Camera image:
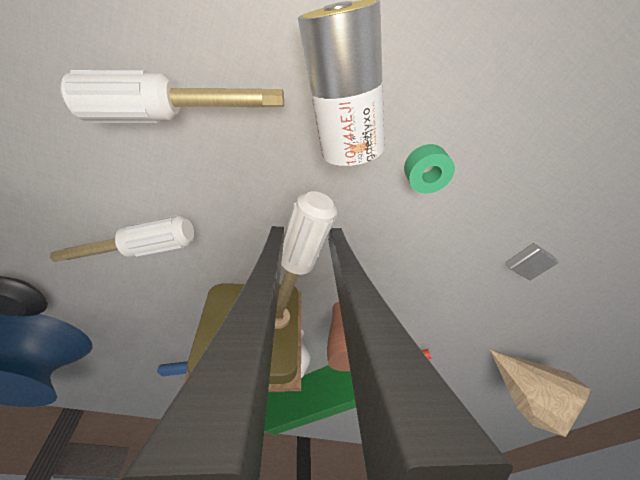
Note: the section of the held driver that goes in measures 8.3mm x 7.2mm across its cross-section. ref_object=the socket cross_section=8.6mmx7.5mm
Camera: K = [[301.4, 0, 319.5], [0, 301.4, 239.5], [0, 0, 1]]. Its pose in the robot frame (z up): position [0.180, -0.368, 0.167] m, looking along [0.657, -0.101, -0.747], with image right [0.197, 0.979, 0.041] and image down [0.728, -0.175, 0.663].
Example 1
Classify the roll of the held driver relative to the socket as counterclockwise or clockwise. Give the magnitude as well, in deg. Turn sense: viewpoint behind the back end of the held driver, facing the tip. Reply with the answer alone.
0°
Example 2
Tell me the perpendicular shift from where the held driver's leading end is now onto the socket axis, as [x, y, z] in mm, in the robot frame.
[0.0, 0.2, -6.7]
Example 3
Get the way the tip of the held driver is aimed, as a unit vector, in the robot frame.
[0.88, -0.48, -0.01]
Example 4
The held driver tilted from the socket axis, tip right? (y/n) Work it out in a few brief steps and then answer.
Tip at (276, 314)
50 mm back along its center line: (294, 266)
If it were straight, that would be at (274, 264)
The difference has a component of 19.8 px right
At about 1.71 px/mm, that's 19.8 / 1.71 = 11.6 mm
Its back end leans asin(11.6 / 50) = 13° that way, so its tip points left
Answer: no
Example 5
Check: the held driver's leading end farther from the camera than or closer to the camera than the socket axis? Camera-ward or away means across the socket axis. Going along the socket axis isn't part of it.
closer
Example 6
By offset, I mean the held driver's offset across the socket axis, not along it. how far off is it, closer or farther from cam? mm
closer, 6.7 mm
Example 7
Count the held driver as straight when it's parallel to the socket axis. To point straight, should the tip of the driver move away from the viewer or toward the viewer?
toward
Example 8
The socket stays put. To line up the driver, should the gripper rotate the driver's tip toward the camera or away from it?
Rotate the tip 2° toward the camera.
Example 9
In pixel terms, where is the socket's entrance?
(278, 315)
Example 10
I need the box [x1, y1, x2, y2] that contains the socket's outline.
[272, 311, 283, 319]
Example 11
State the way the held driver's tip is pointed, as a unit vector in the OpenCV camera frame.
[-0.30, 0.71, 0.63]
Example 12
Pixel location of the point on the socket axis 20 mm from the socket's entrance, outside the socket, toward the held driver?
(277, 298)
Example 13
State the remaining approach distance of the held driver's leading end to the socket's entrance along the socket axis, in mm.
11.4 mm
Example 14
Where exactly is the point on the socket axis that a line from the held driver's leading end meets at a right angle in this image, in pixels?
(277, 306)
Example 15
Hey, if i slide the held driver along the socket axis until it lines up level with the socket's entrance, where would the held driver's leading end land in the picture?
(277, 323)
